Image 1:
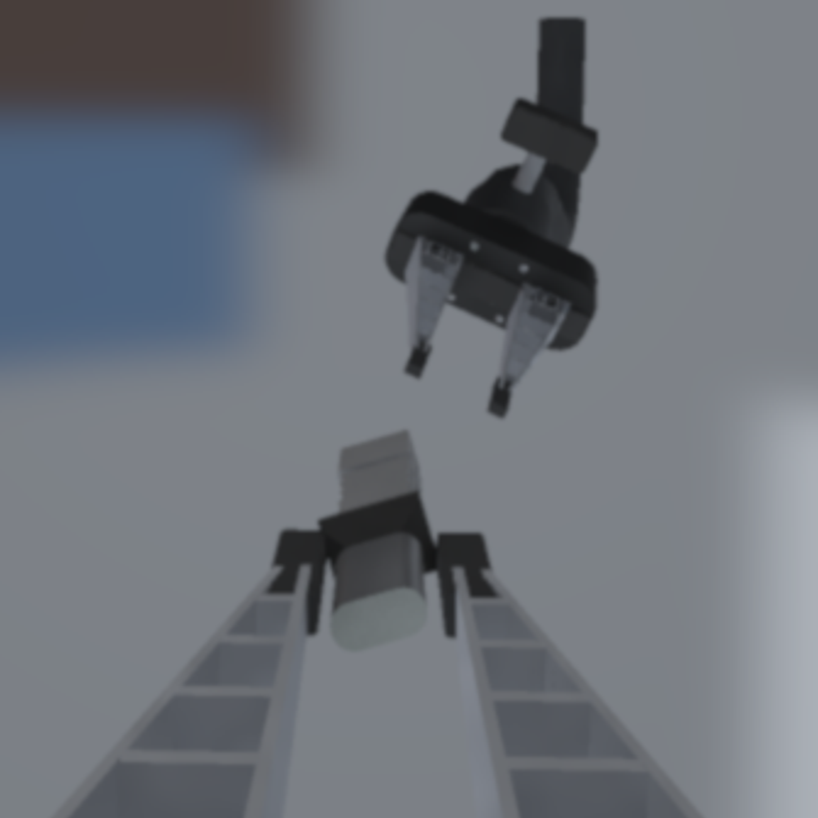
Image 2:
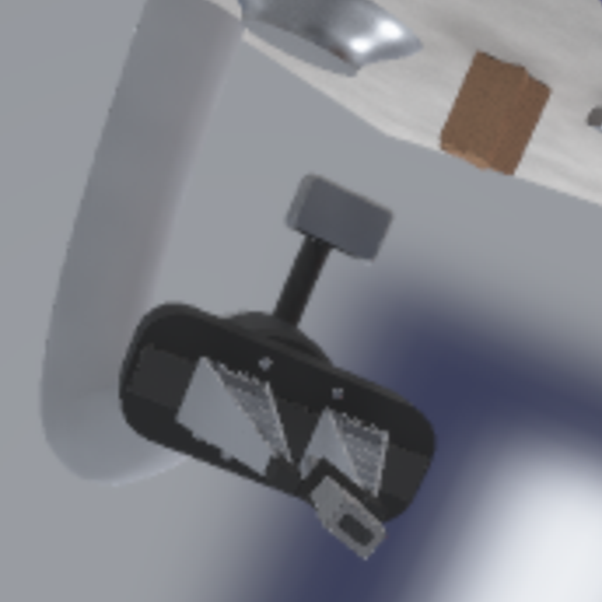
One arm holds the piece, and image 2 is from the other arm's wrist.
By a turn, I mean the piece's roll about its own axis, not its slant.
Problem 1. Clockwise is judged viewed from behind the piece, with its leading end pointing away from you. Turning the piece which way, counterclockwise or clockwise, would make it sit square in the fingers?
Clockwise

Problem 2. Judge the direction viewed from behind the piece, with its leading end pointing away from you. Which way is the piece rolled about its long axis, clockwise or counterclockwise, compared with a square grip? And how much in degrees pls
17° counterclockwise

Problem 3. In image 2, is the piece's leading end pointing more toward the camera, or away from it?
Toward

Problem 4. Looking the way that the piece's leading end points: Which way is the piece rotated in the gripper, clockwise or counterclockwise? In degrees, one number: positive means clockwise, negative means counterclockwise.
-17
